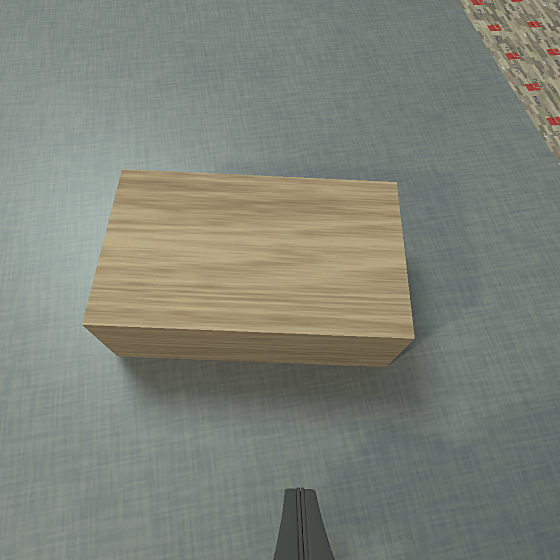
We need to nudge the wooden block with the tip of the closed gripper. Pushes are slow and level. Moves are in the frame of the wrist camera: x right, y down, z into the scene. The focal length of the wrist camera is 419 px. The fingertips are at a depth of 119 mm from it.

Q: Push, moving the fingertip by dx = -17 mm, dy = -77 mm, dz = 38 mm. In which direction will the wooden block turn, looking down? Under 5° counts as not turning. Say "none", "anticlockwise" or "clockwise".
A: none

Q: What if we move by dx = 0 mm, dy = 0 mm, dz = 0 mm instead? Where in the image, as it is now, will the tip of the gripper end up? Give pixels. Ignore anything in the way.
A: [299, 494]
